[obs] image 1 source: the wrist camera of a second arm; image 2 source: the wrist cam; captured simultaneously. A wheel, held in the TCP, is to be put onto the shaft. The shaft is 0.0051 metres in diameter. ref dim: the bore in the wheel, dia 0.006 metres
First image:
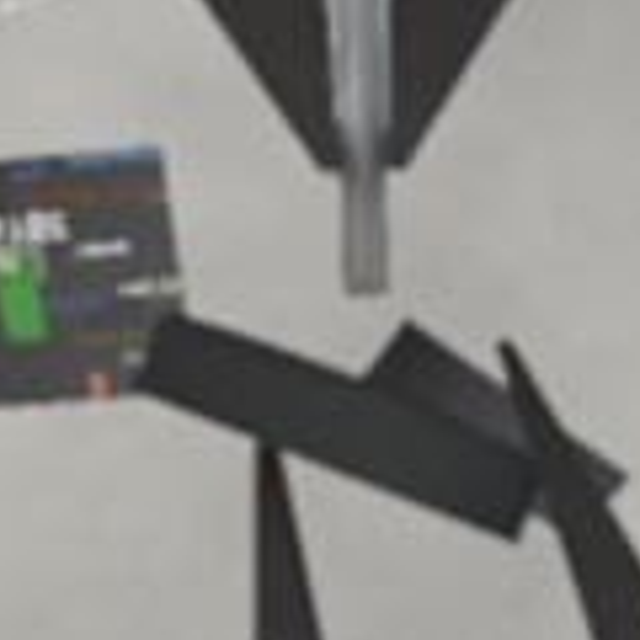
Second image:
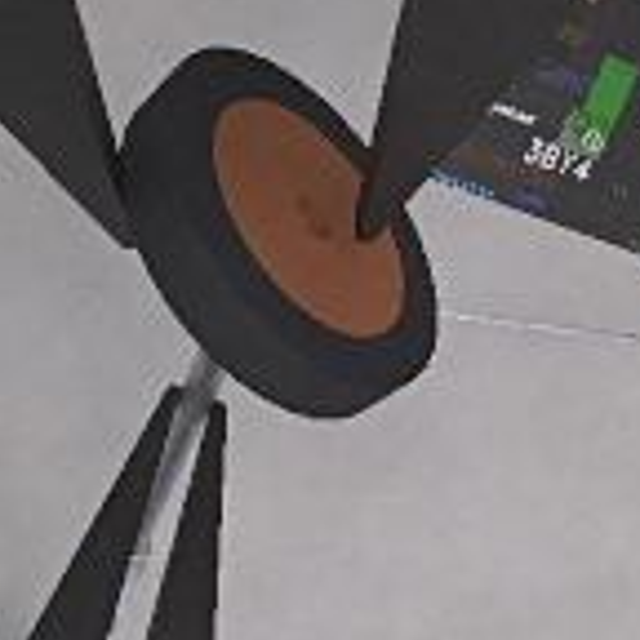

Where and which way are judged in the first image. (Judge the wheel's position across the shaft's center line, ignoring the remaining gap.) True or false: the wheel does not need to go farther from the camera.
True
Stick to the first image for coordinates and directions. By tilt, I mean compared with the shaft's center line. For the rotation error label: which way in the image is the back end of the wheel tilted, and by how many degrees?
Left, 23.4°
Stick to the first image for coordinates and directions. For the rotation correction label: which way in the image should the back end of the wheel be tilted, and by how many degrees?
Right, 23.4°
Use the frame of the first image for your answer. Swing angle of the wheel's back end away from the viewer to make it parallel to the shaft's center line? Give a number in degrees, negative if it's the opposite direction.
-6.3
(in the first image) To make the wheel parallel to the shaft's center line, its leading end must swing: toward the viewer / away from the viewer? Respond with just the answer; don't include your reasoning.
Away
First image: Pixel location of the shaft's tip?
(366, 290)
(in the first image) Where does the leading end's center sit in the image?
(355, 392)
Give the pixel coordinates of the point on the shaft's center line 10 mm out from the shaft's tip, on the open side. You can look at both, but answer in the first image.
(369, 383)
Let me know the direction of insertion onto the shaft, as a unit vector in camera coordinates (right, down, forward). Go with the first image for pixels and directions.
[-0.03, -1.00, 0.03]
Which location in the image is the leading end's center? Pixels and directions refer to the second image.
(265, 258)
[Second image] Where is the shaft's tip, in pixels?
(222, 338)
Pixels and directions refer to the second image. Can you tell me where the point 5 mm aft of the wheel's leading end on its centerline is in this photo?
(291, 236)
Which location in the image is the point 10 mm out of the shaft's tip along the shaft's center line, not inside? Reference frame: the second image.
(244, 289)
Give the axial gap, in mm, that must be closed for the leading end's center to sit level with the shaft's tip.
10 mm
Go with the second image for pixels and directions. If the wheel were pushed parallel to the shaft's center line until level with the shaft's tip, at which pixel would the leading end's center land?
(243, 307)
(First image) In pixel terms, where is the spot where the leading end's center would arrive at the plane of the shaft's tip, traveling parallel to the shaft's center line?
(353, 305)
